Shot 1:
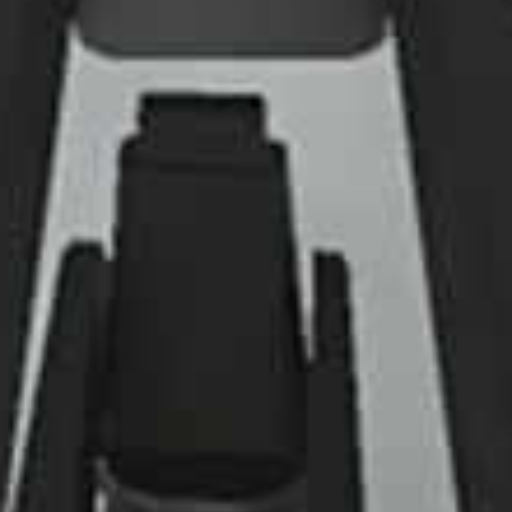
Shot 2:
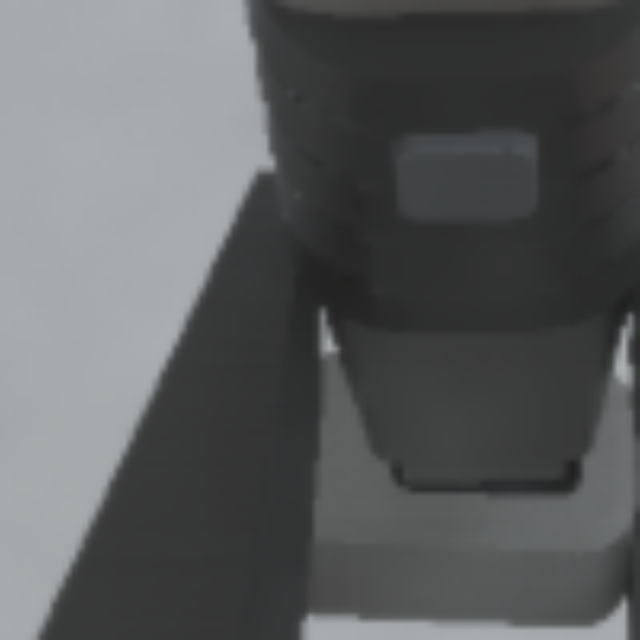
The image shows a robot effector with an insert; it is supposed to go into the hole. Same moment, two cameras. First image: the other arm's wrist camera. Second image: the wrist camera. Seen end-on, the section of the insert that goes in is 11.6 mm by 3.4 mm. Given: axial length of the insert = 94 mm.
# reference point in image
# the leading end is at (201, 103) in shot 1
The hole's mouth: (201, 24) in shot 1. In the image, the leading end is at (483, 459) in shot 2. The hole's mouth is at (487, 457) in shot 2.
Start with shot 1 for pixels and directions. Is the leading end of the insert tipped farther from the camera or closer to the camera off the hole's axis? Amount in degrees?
2° farther
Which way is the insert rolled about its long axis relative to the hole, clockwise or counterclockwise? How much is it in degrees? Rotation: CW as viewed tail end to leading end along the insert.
4° counterclockwise
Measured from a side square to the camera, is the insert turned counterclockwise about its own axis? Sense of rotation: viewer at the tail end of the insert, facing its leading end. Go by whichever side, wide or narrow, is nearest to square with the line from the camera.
Yes
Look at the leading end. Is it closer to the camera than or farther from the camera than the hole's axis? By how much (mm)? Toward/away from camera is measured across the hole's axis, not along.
3.1 mm closer
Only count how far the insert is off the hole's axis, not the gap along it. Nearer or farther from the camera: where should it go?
farther
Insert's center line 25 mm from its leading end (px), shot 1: (205, 314)
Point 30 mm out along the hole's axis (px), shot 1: (203, 273)
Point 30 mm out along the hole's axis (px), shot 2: (483, 252)
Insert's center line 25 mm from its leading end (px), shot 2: (476, 298)
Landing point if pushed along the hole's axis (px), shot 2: (484, 497)
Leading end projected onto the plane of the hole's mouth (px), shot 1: (201, 46)
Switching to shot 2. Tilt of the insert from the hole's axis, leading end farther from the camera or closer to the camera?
Farther
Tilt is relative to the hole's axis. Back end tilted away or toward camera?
toward
